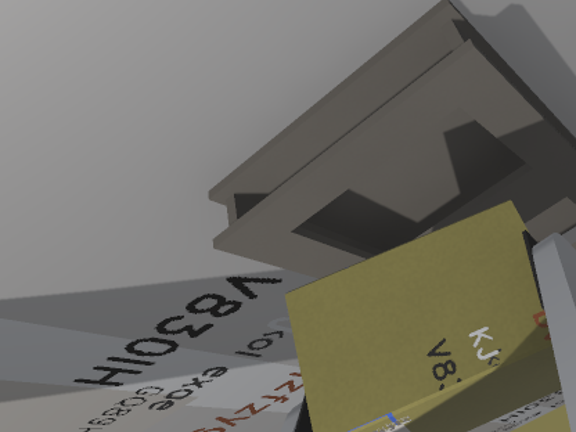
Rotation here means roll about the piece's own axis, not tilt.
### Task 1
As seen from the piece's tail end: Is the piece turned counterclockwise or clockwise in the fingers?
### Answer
Clockwise
